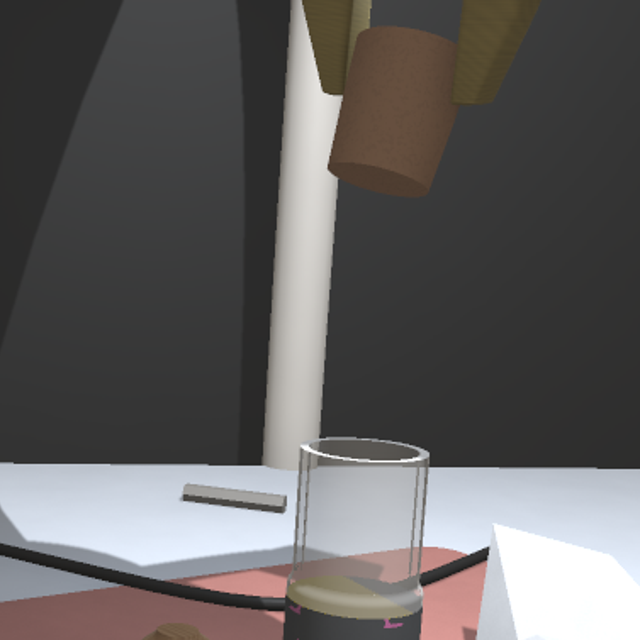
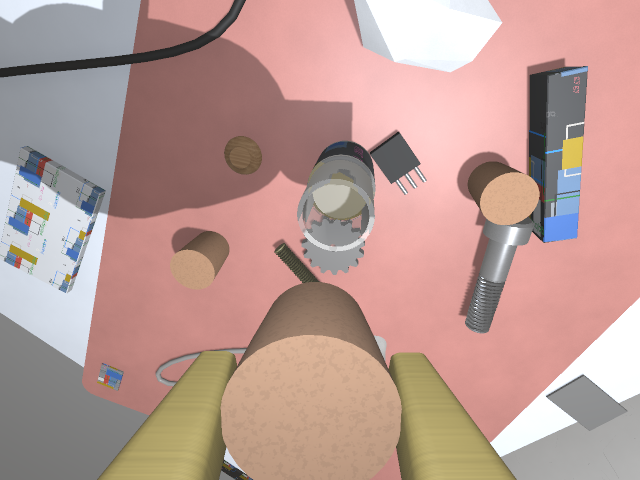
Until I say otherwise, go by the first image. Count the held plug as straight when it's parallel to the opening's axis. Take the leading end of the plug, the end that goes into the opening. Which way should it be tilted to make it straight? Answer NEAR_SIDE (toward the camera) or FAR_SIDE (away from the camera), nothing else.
FAR_SIDE

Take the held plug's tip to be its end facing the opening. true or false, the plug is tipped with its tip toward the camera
true

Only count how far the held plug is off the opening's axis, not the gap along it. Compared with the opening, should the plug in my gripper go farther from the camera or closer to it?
It should go farther from the camera.

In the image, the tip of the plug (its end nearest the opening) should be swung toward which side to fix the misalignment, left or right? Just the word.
right

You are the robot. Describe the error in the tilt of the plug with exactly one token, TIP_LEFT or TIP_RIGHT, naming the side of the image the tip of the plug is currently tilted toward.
TIP_LEFT

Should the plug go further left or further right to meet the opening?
right

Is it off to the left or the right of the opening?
left
